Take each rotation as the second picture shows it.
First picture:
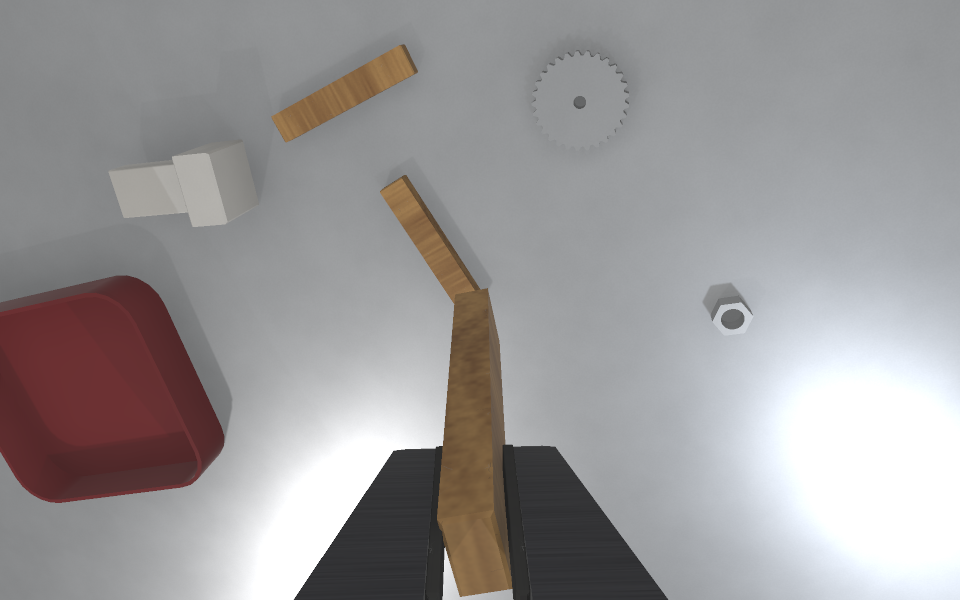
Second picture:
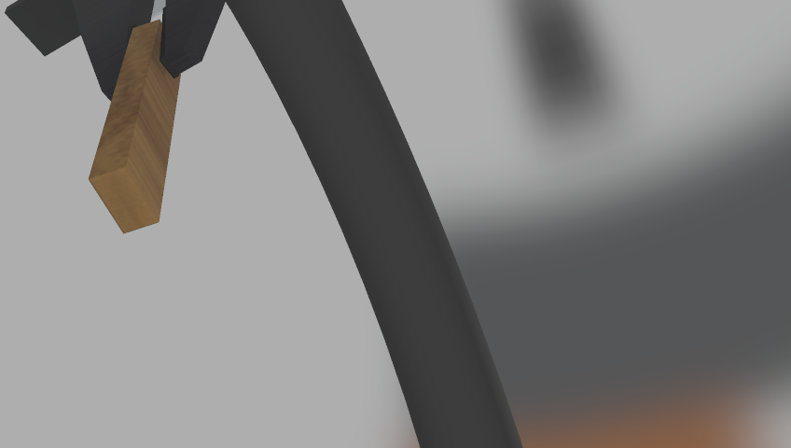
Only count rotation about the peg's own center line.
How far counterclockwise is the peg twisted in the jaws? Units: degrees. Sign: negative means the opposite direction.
-11
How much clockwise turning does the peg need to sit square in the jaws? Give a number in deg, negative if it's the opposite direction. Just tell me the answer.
-11
